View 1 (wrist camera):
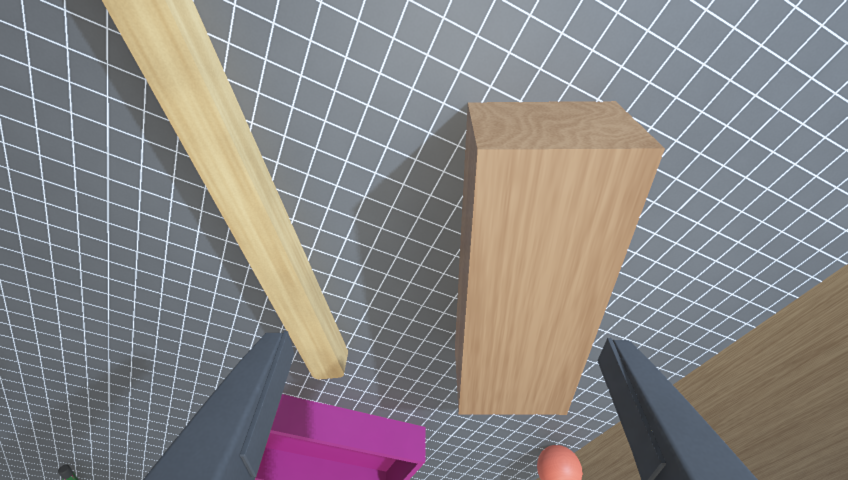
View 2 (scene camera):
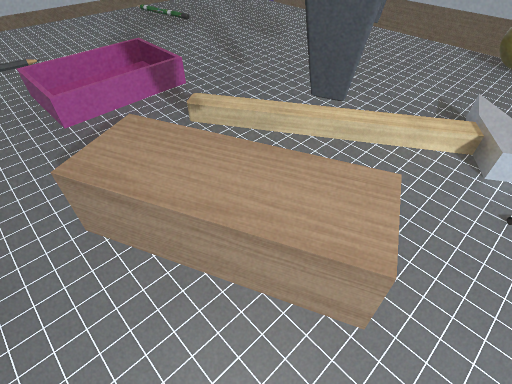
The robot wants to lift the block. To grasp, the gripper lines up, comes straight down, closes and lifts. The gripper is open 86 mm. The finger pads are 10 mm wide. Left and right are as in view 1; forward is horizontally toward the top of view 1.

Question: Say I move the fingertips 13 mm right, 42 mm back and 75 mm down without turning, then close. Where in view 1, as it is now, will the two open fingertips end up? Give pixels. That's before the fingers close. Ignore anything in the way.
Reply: (377, 272) and (555, 276)

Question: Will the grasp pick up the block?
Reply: No.

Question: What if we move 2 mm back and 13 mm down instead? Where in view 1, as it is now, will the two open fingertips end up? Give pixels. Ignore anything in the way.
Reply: (304, 313) and (585, 319)

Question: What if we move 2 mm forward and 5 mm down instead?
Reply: (294, 324) and (597, 330)

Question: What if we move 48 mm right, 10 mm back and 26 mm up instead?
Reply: (467, 457) and (823, 465)

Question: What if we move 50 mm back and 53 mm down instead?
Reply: (344, 318) and (534, 322)

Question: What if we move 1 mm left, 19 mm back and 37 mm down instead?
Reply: (325, 294) and (554, 299)

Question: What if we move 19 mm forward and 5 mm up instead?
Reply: (270, 307) and (629, 315)

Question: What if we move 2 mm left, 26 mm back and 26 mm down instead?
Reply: (320, 330) and (554, 335)
